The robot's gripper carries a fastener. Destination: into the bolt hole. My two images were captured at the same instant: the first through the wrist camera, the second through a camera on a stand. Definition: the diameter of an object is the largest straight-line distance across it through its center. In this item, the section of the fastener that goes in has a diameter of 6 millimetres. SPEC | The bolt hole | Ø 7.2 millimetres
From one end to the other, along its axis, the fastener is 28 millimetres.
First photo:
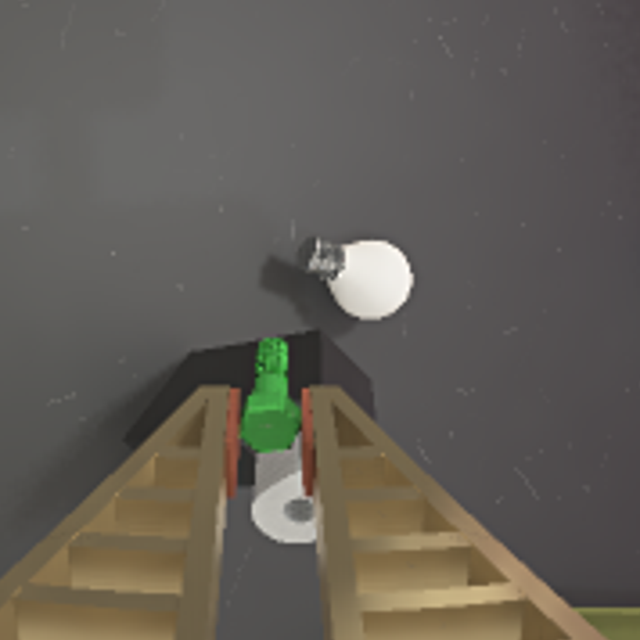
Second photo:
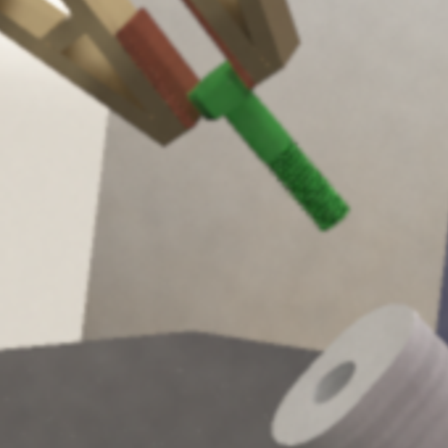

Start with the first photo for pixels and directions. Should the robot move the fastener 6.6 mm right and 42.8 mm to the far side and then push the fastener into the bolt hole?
No. Tilt the fastener's back end 4° to the far side, pivoting on its leading end. Then make that move, and slide it straight in.
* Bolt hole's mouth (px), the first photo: (299, 510)
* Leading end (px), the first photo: (272, 350)
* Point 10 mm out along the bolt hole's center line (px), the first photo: (299, 541)
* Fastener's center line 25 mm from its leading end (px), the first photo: (269, 420)
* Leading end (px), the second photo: (335, 219)
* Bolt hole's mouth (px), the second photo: (333, 382)
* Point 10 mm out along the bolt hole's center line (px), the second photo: (281, 328)
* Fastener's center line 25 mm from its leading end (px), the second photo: (228, 92)
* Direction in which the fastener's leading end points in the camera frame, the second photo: [0.63, 0.74, 0.24]
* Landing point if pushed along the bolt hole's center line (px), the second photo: (342, 227)
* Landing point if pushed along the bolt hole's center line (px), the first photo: (272, 345)

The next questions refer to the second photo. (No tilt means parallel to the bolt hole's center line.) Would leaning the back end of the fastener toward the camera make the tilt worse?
No

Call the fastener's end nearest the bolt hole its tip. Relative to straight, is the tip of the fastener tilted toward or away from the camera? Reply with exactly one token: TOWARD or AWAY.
TOWARD

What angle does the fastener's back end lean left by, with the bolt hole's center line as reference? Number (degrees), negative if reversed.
-2

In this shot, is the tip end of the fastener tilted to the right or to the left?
It's tilted to the left.
